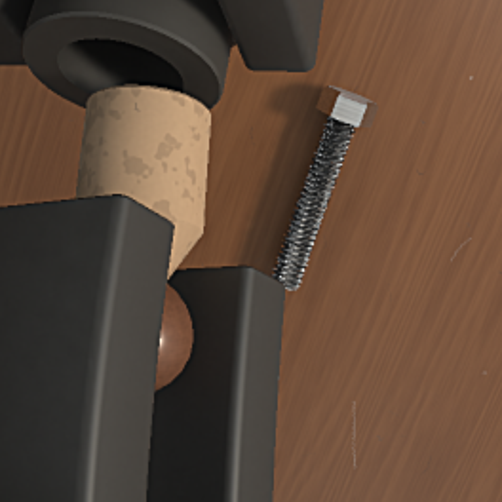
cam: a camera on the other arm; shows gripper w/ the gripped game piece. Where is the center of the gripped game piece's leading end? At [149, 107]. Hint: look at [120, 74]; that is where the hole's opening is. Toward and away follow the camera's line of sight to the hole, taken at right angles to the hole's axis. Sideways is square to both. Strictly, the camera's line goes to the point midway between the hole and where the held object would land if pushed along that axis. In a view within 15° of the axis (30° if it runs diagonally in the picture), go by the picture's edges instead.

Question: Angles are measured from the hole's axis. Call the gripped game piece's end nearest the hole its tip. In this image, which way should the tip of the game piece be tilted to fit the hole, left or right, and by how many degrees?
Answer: Right, 6 degrees
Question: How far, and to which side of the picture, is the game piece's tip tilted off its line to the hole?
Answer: 6° to the left
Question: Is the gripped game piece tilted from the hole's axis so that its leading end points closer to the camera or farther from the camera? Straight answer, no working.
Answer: closer
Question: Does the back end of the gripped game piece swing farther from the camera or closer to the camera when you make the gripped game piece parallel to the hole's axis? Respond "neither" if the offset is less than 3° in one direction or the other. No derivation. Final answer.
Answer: closer
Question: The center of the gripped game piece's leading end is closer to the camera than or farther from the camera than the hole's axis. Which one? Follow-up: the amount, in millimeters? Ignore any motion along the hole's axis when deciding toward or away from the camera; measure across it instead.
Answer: 0.5 mm farther
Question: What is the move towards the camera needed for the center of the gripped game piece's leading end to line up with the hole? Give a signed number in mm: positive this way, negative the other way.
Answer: +0.5
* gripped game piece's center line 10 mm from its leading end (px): [141, 181]
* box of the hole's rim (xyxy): [57, 38, 183, 106]
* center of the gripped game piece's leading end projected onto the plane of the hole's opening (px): [154, 85]
